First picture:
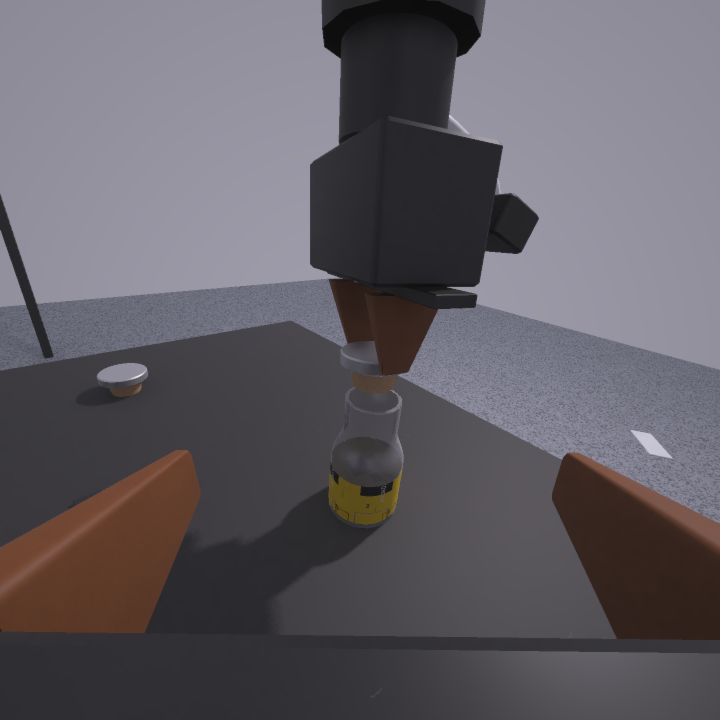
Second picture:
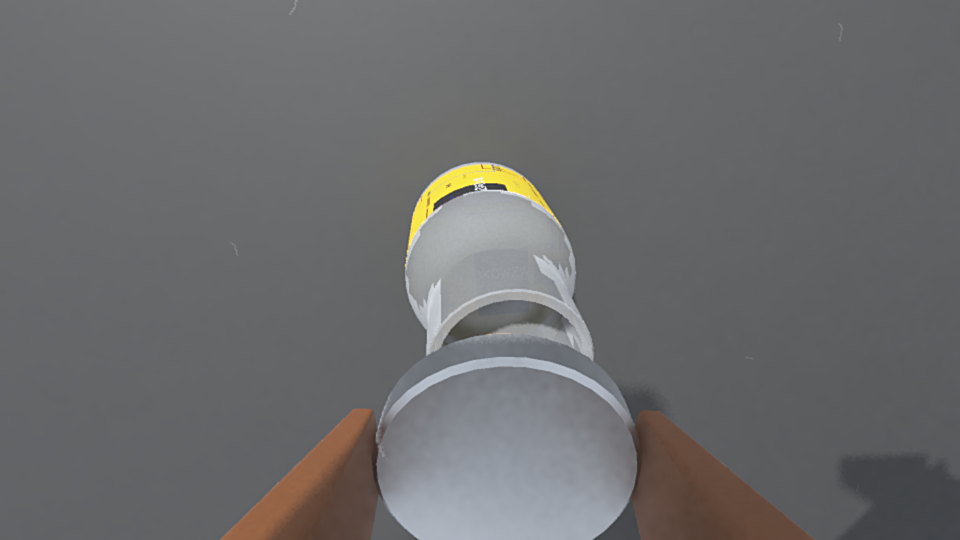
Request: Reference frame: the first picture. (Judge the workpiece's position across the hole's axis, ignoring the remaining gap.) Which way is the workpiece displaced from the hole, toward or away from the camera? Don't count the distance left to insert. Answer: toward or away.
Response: away
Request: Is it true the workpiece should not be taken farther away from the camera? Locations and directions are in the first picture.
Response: Yes
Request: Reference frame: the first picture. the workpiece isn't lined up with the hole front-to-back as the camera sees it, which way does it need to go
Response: forward, toward the camera
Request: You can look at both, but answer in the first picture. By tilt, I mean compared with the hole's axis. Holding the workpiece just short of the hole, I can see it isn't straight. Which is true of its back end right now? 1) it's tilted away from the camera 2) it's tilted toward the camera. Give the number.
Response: 1
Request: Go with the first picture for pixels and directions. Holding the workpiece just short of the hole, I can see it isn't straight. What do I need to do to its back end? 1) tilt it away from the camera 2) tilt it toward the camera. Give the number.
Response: 2
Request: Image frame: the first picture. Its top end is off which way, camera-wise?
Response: Away from the camera.
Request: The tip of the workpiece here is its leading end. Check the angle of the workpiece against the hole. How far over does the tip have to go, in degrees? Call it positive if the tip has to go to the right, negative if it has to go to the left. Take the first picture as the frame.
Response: -2°
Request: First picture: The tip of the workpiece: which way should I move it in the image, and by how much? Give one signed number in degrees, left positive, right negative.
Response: 2°
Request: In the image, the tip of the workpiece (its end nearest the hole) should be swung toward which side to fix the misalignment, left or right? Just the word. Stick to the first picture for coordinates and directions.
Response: left
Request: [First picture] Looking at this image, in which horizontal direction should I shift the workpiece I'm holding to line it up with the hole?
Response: To the right.
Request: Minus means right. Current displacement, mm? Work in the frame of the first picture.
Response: 1 mm
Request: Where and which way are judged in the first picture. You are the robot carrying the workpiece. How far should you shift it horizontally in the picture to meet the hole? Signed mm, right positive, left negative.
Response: +1 mm
